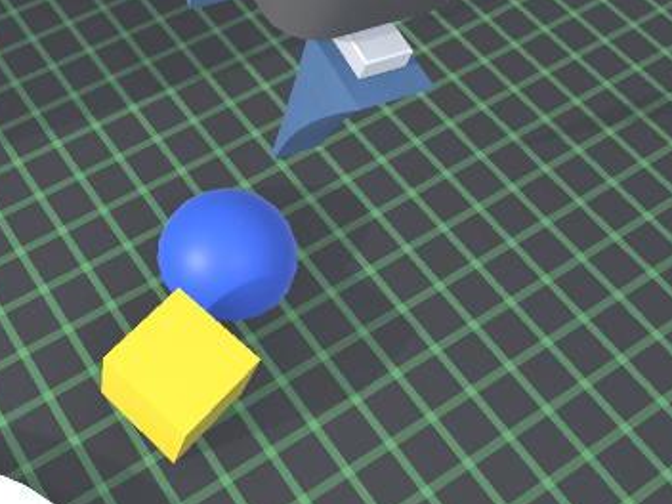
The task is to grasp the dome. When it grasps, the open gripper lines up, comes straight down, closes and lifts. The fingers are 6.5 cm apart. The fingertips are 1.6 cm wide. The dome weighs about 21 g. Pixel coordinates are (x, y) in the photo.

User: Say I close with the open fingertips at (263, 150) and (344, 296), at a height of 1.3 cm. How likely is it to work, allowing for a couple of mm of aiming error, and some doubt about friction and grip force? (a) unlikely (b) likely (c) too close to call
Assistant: a
